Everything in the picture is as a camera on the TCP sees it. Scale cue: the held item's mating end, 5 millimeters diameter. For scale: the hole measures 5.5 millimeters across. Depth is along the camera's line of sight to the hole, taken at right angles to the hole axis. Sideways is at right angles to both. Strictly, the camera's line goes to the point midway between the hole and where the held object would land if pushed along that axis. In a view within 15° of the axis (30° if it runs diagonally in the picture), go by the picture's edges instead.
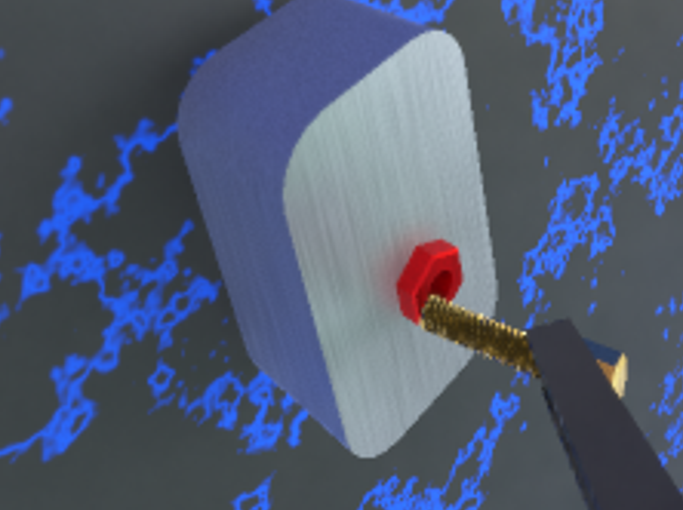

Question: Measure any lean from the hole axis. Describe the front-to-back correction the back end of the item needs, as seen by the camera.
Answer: Leaning toward the camera
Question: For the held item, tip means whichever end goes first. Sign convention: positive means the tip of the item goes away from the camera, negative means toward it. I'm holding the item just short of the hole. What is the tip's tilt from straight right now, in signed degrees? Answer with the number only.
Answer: -11
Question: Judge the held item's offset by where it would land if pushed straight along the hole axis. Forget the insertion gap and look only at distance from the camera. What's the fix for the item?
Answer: Move it away from the camera.
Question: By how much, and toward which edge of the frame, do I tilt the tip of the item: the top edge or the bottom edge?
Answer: 11° toward the top edge
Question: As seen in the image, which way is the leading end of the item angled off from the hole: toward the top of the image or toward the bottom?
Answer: bottom
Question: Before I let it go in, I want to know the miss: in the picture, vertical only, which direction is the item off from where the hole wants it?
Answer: Down
